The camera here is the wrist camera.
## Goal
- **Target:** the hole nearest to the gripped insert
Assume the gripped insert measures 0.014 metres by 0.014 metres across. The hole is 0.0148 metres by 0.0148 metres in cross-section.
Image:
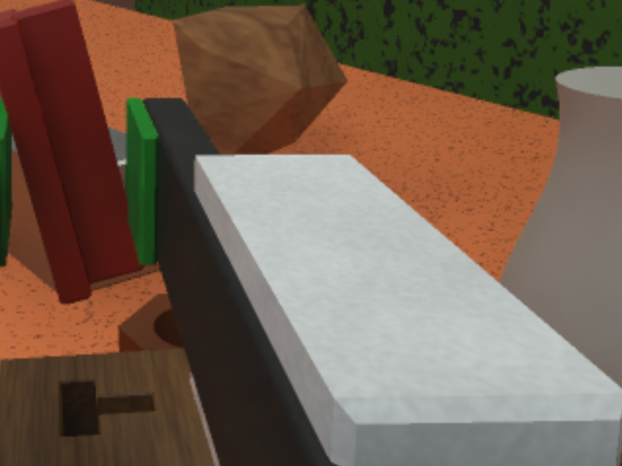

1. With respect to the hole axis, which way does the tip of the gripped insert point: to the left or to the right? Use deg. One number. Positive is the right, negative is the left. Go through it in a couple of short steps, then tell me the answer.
Tip at (103, 277)
30 mm back along its center line: (54, 101)
If it were straight, that would be at (93, 95)
The difference has a component of 39.0 px to the left
At about 6.4 px/mm, that's 39.0 / 6.4 = 6.1 mm
Its upper end leans asin(6.1 / 30) = 12° that way, so its tip points to the right
Answer: 12

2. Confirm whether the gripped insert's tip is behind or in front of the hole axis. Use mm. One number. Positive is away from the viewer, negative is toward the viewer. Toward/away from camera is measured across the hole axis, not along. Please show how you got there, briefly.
Tip at (103, 277), hole at (107, 404)
Gap along the axis ≈ 19.1 mm
Pushed straight in, it lands at (108, 388)
Its miss has a component of 15.7 px away from the viewer
Scale that way ≈ 3.57 px/mm
Offset = 15.7 / 3.57 = 4.4 mm
Answer: 4.4

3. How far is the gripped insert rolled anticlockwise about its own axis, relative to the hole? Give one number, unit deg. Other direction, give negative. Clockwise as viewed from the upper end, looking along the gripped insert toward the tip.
1
